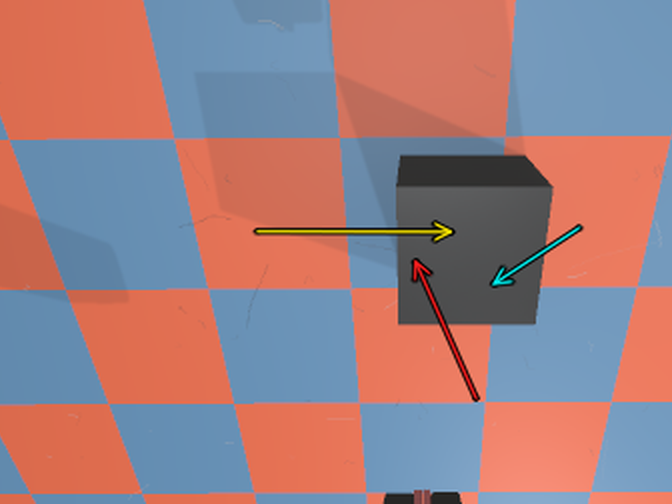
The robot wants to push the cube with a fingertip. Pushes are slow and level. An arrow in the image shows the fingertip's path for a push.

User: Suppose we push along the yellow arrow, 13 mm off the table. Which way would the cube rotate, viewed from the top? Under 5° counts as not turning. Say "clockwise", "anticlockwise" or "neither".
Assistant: neither

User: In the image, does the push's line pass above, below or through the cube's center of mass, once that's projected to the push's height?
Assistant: Through it

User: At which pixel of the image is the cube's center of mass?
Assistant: (464, 236)

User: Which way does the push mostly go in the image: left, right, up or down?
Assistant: right

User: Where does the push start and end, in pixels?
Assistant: From (256, 231) to (450, 231)
